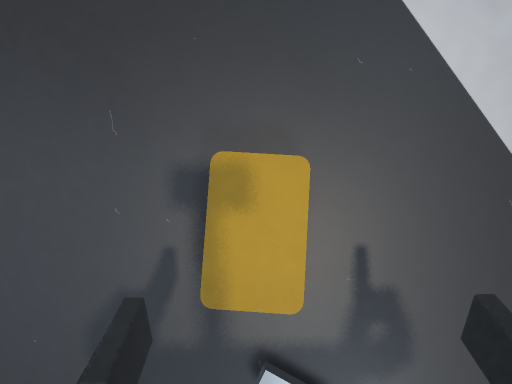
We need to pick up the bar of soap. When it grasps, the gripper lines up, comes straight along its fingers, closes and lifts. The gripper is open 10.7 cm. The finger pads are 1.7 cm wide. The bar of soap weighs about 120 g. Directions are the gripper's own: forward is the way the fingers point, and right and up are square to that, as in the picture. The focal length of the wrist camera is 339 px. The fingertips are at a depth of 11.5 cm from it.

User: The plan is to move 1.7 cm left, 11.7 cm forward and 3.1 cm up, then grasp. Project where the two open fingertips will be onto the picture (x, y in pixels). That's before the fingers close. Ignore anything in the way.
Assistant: (170, 138) and (344, 135)

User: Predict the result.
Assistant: It slips out as the fingers close.

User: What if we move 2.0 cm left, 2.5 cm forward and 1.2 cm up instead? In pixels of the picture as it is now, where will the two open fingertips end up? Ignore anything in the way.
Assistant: (112, 248) and (386, 245)

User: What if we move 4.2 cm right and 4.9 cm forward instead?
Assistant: (269, 239) and (499, 236)

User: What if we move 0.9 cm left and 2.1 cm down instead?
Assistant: (133, 362) and (426, 360)
